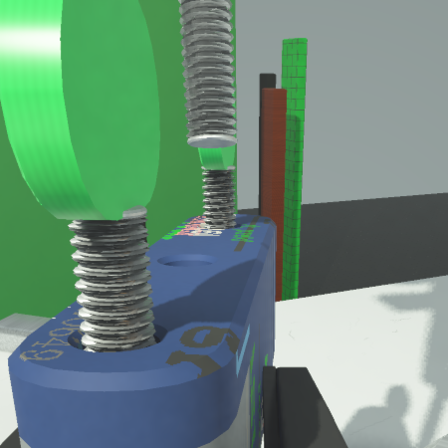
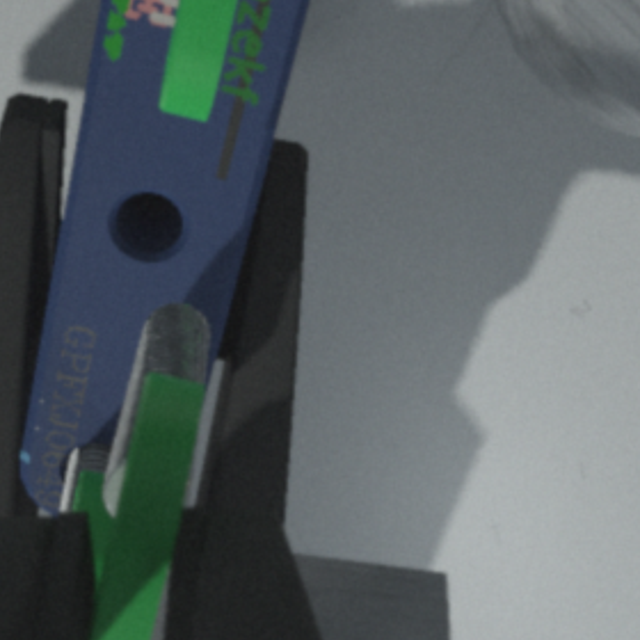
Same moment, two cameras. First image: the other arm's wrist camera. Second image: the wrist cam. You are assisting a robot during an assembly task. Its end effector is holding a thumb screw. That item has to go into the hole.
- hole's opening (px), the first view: (188, 260)
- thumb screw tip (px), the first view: (212, 144)
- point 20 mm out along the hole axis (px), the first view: (180, 89)
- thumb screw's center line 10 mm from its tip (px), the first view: (207, 51)
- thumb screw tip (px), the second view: (176, 332)
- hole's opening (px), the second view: (149, 226)
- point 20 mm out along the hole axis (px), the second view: (134, 331)
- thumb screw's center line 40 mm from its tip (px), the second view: (138, 541)
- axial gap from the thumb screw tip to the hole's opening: 14.1 mm
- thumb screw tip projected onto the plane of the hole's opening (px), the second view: (183, 259)
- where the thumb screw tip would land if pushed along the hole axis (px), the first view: (215, 265)

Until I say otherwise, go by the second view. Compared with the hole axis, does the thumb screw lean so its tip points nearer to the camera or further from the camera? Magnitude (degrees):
further, 11°

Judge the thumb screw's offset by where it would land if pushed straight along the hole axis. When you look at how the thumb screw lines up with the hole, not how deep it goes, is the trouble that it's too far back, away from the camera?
Yes

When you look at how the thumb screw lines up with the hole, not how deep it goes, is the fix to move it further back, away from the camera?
No

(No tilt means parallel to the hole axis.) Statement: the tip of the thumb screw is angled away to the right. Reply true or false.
true

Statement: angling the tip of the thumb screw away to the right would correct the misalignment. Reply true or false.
false

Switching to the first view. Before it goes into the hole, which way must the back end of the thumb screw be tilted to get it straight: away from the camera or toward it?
The back end must be tilted 11° toward the camera.

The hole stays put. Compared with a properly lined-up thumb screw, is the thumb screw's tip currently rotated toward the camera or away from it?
The tip is rotated 11° toward the camera.

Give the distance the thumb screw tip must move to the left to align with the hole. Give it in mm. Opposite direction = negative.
3.4
